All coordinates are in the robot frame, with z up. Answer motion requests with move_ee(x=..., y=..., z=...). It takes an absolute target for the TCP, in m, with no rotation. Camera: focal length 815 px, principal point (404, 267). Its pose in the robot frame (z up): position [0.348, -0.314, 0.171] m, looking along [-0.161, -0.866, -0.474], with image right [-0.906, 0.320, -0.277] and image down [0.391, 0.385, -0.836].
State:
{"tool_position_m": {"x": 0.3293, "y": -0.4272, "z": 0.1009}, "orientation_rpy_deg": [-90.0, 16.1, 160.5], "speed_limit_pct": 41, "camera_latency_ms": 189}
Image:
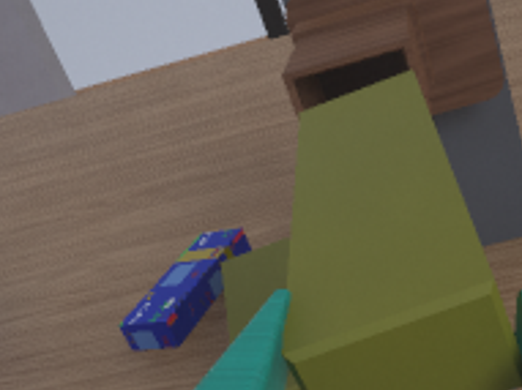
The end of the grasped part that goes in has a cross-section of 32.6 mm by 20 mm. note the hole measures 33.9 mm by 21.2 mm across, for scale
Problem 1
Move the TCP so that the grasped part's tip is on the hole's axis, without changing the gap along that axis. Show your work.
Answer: Now at {"x": 0.3293, "y": -0.4272, "z": 0.1009}
Move by {"x": 0.0040, "y": -0.0014, "z": 0.0007}
x: 0.3293 + 0.0040 = 0.3333
y: -0.4272 - 0.0014 = -0.4286
z: 0.1009 + 0.0007 = 0.1016
Final answer: move_ee(x=0.3333, y=-0.4286, z=0.1016)
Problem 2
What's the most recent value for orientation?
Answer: [-90.0, 16.1, 160.5]
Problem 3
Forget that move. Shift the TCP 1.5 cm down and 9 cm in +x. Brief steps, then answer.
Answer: Now at {"x": 0.3293, "y": -0.4272, "z": 0.1009}
Move by {"x": 0.0900, "y": 0.0000, "z": -0.0150}
x: 0.3293 + 0.0900 = 0.4193
y: -0.4272 + 0.0000 = -0.4272
z: 0.1009 - 0.0150 = 0.0859
Final answer: move_ee(x=0.4193, y=-0.4272, z=0.0859)
